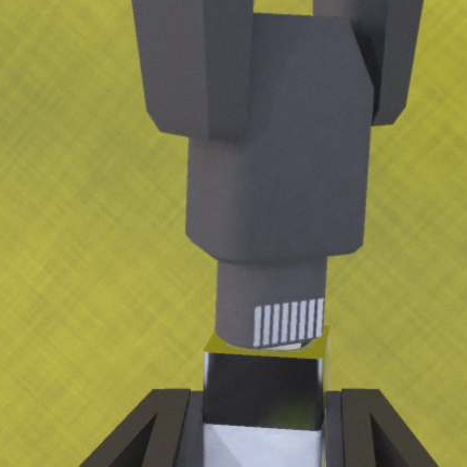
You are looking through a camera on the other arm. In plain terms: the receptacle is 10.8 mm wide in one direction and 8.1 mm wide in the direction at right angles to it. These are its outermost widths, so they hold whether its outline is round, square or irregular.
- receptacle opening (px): (269, 337)
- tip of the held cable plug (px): (269, 331)
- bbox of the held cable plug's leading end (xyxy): [214, 315, 322, 349]
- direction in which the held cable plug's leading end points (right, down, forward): [-0.06, 0.99, 0.15]
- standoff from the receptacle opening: 11.8 mm
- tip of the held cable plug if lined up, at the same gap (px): (271, 248)
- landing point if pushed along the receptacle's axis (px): (267, 453)
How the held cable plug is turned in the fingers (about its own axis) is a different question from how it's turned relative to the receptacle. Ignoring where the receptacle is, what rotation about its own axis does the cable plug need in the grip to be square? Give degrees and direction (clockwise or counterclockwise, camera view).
15° counterclockwise
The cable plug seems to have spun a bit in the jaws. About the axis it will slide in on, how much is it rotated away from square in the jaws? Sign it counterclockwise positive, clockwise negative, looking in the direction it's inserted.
-15°
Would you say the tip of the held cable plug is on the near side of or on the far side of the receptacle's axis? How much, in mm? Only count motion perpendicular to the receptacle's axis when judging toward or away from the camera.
near side, 30.0 mm
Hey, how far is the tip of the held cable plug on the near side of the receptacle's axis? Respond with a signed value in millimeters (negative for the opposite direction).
+30.0
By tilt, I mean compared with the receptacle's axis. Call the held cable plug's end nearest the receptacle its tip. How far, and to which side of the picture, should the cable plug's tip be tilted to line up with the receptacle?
2° to the right
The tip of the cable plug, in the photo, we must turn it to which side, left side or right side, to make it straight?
right
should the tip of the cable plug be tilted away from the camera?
no
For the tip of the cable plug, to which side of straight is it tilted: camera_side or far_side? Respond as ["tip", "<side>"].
["tip", "far_side"]
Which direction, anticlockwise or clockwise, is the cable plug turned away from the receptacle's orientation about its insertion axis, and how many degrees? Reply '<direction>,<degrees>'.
anticlockwise,34
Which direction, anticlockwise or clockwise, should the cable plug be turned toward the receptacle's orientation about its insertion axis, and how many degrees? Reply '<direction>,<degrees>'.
clockwise,34
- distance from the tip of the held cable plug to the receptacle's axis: 30.0 mm
